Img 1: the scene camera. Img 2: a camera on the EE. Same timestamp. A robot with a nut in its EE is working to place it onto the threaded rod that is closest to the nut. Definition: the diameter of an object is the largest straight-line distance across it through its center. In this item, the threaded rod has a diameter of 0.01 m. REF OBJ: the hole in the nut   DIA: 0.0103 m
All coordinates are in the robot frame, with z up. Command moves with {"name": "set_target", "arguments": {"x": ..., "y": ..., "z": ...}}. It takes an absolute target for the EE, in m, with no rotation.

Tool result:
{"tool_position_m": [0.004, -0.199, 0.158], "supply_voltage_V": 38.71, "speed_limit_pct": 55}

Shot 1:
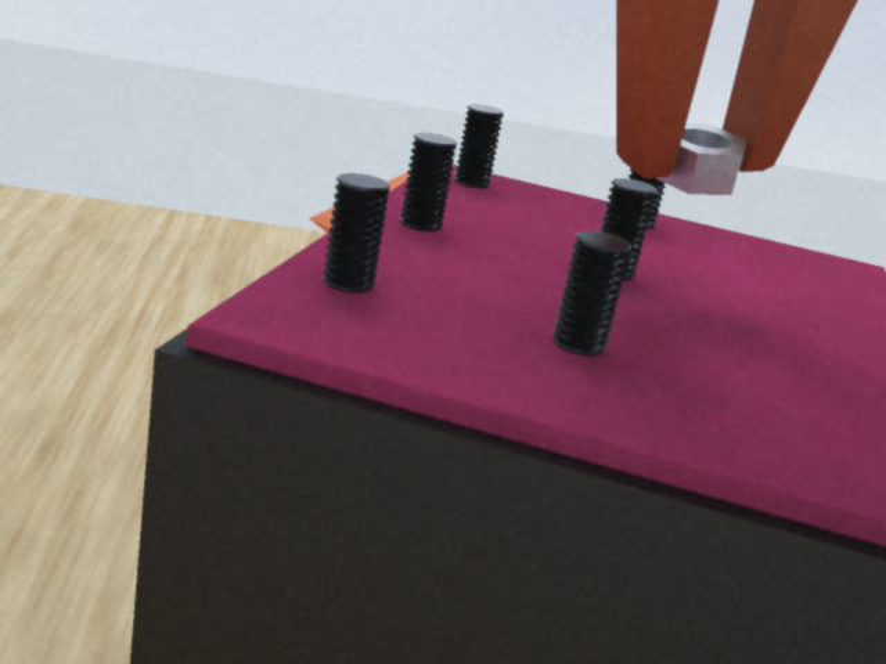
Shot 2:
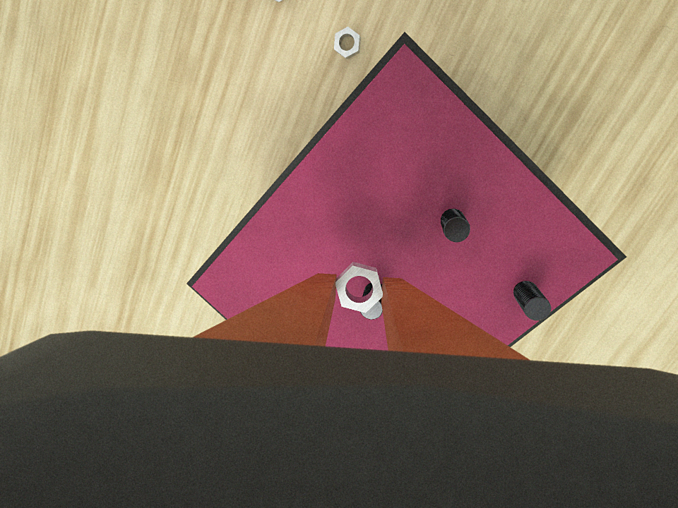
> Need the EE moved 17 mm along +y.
{"name": "set_target", "arguments": {"x": 0.004, "y": -0.182, "z": 0.158}}
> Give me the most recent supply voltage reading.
38.71 V
